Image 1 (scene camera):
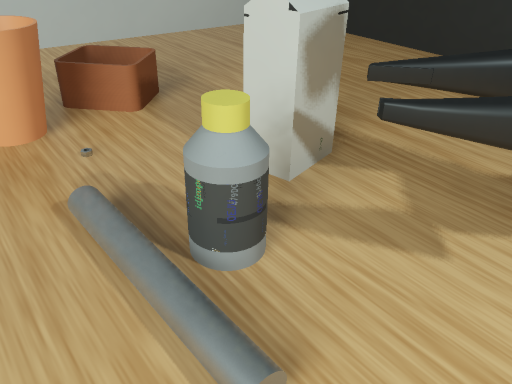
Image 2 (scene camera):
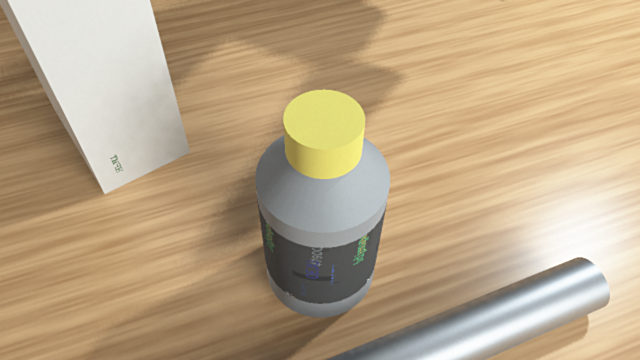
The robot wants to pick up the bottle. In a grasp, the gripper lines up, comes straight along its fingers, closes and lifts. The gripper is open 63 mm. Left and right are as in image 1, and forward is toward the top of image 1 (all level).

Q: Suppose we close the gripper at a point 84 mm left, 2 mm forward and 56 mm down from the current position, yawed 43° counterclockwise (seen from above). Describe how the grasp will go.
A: A finger hits the carton on the way in.
